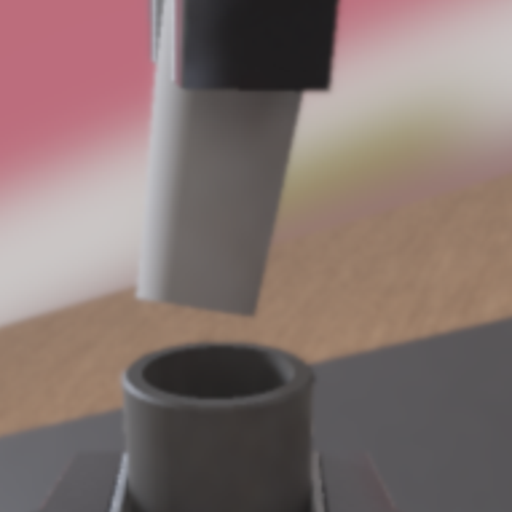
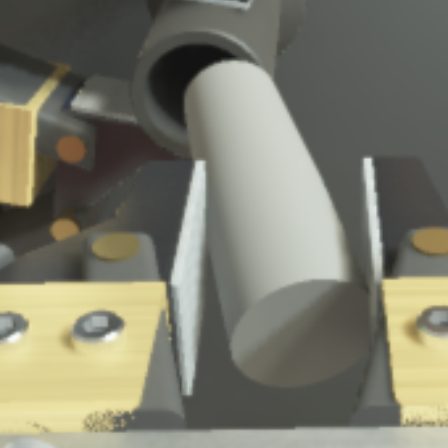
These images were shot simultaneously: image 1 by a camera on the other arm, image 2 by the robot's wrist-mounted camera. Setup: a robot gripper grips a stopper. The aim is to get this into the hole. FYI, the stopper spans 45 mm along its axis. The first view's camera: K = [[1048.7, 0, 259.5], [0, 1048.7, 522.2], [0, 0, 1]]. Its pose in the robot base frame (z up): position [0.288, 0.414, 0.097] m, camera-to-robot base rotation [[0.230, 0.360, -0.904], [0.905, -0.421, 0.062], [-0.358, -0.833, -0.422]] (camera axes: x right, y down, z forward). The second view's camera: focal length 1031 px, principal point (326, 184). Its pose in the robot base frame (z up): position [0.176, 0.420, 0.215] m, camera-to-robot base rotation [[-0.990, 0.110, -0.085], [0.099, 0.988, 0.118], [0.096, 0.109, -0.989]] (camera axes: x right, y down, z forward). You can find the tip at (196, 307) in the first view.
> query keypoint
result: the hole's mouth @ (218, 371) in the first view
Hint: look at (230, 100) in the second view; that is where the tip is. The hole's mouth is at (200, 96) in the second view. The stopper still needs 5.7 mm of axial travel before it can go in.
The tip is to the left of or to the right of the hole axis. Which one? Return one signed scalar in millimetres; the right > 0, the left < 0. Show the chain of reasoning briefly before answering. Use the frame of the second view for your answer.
Tip at (230, 100), hole at (200, 96)
Gap along the axis ≈ 5.7 mm
Pushed straight in, it lands at (233, 86)
Its miss has a component of 29.5 px to the right
Scale that way ≈ 7.02 px/mm
Offset = 29.5 / 7.02 = 4.2 mm
Final answer: 4.2
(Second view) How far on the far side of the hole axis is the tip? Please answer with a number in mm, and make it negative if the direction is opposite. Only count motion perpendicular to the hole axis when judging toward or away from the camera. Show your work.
The second view: tip at (230, 100), hole at (200, 96)
The first view: tip at (196, 307), hole at (218, 371)
Let g be the gap along the axis, d the offset away from the second view's camera, and s the offset to the right in the second view
s ≈ 4.2 mm
In the second view it looks -0.5 mm out along the axis: 0.39 g + 0.92 d - 0.03 s = -0.5
In the first view it looks 6.9 mm out along the axis: 0.94 g - 0.04 d + 0.34 s = 6.9
Solving: g = 5.7 mm, d = -2.8 mm
Final answer: -2.8
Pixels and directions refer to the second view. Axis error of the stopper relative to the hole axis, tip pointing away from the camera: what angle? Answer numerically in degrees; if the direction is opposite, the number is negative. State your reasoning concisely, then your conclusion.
Tip at (230, 100)
30 mm back along its center line: (276, 243)
If it were straight, that would be at (210, 201)
The difference has a component of 32.8 px further from the camera
At about 7.65 px/mm, that's 32.8 / 7.65 = 4.3 mm
Its tail end leans asin(4.3 / 30) = 8° that way, so its tip points nearer to the camera
Final answer: -8
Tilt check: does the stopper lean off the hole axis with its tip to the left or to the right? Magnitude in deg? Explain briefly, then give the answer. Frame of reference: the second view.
Tip at (230, 100)
30 mm back along its center line: (276, 243)
If it were straight, that would be at (210, 201)
The difference has a component of 74.7 px to the right
At about 8.74 px/mm, that's 74.7 / 8.74 = 8.5 mm
Its tail end leans asin(8.5 / 30) = 16° that way, so its tip points to the left
Final answer: 16° left
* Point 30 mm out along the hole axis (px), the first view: (212, 65)
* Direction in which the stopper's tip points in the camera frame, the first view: [-0.17, 0.96, 0.21]
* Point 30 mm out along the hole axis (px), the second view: (175, 192)
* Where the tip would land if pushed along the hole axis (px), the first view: (197, 357)
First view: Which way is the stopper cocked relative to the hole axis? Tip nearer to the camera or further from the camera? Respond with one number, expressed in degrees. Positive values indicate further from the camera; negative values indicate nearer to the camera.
-16
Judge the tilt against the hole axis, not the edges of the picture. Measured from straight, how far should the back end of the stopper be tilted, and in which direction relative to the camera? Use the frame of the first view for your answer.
16°, toward the camera
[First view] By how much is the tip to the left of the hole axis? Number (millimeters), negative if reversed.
2.2
